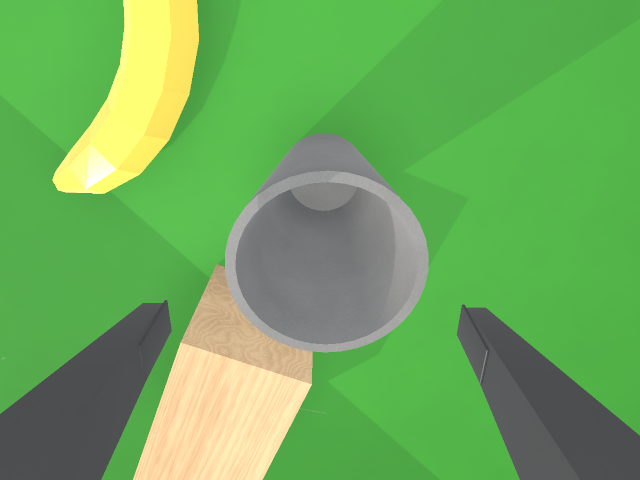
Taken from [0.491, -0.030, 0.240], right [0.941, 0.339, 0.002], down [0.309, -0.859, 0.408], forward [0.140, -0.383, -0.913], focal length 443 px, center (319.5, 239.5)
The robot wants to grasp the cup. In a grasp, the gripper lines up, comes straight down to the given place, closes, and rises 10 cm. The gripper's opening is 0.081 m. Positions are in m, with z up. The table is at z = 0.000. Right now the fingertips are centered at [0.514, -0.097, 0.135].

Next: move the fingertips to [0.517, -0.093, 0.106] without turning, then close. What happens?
It's held firmly, and lifts cleanly.

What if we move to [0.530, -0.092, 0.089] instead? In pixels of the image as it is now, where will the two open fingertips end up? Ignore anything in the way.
[252, 247] and [466, 250]

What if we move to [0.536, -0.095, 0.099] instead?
[261, 270] and [485, 273]
